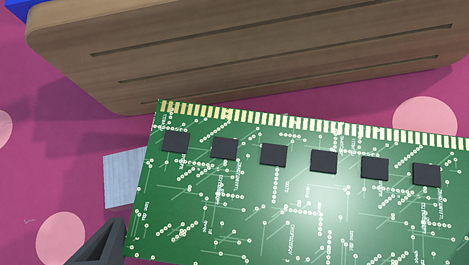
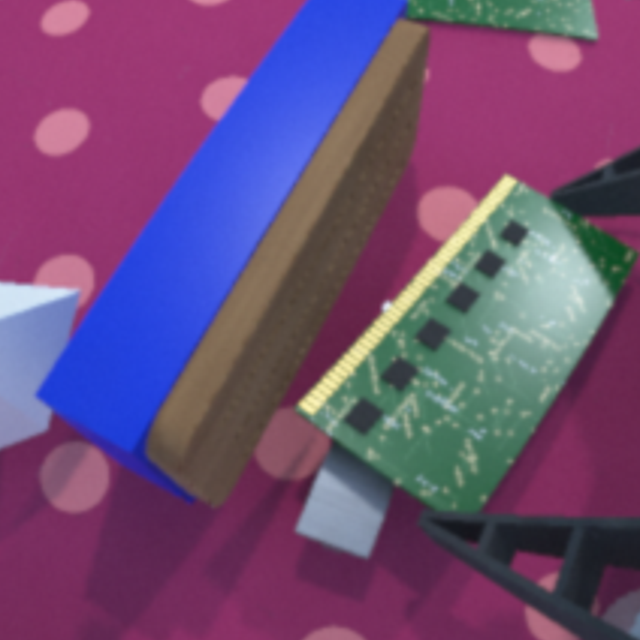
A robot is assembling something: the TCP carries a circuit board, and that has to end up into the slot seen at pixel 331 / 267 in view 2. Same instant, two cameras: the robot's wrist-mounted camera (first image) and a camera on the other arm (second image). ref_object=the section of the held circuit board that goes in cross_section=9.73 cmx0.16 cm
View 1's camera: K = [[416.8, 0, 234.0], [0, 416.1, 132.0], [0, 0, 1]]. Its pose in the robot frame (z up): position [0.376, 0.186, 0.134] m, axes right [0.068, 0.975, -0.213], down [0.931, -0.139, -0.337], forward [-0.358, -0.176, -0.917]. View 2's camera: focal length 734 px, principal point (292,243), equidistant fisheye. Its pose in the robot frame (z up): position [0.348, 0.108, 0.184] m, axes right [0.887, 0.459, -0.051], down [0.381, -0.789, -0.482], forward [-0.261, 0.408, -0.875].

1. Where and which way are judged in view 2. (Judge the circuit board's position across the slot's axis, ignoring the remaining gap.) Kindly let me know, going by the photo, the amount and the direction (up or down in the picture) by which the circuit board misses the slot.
Up, 6.1 mm

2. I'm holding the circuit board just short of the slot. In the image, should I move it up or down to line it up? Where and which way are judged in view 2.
down

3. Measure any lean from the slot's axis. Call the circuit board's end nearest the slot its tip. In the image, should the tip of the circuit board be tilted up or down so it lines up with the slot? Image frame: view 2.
down

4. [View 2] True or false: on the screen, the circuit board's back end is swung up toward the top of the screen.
False

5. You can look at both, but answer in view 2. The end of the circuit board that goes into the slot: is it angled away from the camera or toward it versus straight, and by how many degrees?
Away from the camera, 8.1°

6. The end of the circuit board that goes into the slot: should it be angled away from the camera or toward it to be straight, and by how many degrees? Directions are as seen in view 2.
Toward the camera, 8.1°

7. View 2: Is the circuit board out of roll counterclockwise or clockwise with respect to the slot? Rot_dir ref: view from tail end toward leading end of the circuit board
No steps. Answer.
Clockwise

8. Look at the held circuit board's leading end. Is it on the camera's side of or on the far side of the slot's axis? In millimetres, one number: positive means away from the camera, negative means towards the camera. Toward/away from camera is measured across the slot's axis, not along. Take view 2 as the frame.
12.9
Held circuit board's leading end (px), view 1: (321,120)
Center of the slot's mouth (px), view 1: (273,56)
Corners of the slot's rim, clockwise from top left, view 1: (122,80), (445,24), (443,29), (126,83)
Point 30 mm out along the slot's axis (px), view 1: (285,153)
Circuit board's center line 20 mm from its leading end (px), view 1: (316,186)
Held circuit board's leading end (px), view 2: (416,276)
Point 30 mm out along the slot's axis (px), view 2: (446,316)
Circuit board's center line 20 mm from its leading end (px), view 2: (482,318)
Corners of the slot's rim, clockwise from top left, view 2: (407,124), (406,130), (237,440), (235,437)
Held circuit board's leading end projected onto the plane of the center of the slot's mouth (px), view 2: (350,248)
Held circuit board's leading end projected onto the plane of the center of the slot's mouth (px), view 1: (312,65)
